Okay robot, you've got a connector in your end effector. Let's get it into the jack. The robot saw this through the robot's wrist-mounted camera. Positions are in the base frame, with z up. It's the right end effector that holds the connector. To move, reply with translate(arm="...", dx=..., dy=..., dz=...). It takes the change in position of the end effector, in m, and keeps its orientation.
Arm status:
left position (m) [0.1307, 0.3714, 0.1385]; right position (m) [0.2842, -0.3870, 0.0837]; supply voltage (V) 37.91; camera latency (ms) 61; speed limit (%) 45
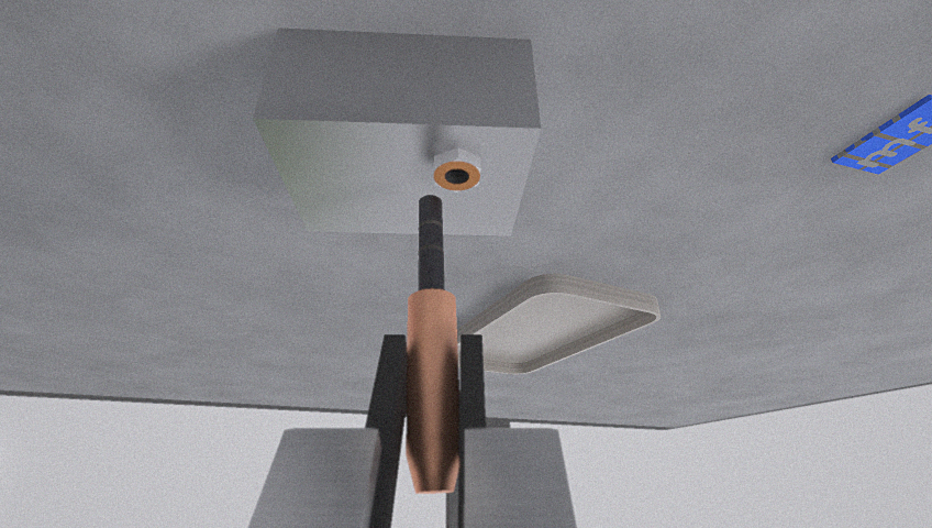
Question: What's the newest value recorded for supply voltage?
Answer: 37.91 V
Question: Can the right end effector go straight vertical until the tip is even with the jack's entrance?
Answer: translate(arm="right", dx=0.0000, dy=0.0000, dz=-0.0036)
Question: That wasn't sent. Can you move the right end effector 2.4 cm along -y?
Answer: translate(arm="right", dx=0.0000, dy=-0.0240, dz=0.0000)
